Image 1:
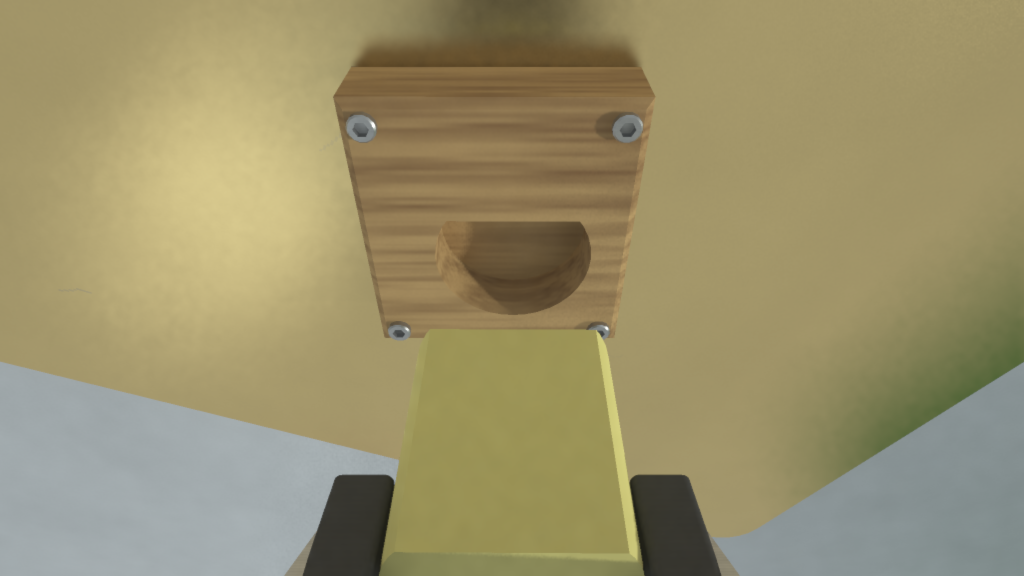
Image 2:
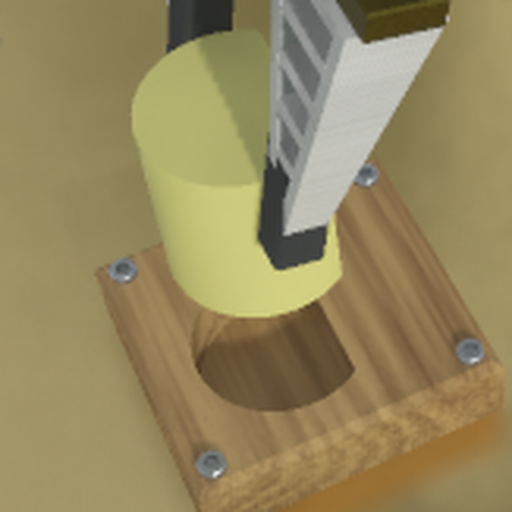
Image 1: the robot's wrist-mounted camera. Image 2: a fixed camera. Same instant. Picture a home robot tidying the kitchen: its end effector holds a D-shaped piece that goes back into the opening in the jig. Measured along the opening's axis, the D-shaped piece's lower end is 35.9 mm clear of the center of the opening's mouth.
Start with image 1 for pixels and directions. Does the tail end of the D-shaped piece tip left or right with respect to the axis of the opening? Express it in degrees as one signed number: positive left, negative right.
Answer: 0
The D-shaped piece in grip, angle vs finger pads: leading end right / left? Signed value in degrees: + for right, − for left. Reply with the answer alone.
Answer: 0
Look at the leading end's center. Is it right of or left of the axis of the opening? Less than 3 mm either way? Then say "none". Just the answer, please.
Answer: none
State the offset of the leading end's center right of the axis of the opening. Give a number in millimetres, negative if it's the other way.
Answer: 0.0
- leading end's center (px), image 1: (512, 367)
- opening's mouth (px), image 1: (513, 258)
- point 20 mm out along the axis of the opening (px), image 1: (513, 313)
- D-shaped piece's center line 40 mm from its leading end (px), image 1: (511, 572)
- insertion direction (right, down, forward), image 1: [0.00, -0.66, 0.75]
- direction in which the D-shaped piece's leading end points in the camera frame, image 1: [0.01, -0.66, 0.75]
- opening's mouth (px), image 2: (279, 334)
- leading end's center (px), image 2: (261, 239)
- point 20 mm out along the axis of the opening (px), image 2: (270, 283)
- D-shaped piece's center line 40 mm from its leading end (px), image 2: (237, 112)
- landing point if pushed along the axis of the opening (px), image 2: (279, 334)
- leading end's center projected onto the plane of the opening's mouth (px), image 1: (513, 258)
